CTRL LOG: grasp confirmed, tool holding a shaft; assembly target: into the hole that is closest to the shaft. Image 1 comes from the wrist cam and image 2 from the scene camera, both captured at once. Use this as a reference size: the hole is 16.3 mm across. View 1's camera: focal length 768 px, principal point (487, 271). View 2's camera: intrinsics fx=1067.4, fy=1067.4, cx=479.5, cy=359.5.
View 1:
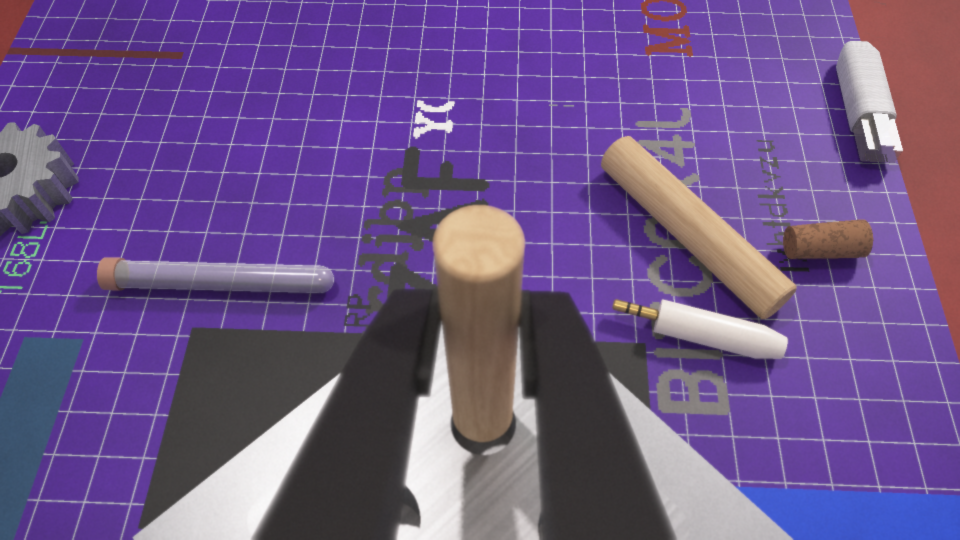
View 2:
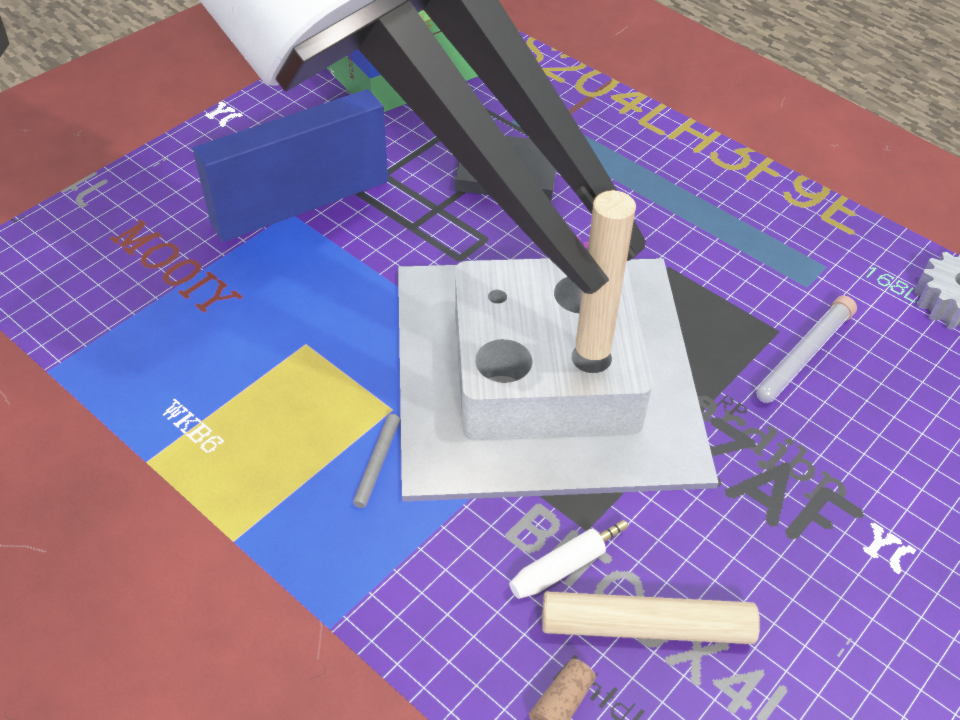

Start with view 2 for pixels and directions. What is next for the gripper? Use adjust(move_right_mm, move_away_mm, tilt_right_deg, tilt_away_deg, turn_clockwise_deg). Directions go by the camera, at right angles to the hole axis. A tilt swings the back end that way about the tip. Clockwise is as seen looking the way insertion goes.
adjust(-0.1, -0.1, 0, 0, 0)
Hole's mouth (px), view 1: (483, 422)
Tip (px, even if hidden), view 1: (482, 413)
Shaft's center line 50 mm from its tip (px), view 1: (480, 315)
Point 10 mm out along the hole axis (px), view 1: (483, 407)
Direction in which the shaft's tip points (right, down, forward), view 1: [0.00, 0.52, 0.85]
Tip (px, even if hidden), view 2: (593, 347)
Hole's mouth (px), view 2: (591, 357)
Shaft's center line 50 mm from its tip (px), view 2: (607, 256)
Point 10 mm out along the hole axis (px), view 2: (594, 340)
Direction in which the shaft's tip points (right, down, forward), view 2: [-0.02, 0.65, 0.76]
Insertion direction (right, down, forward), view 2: [-0.02, 0.65, 0.76]
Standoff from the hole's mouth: 6 mm
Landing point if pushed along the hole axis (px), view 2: (591, 357)
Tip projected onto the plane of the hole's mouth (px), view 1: (482, 422)
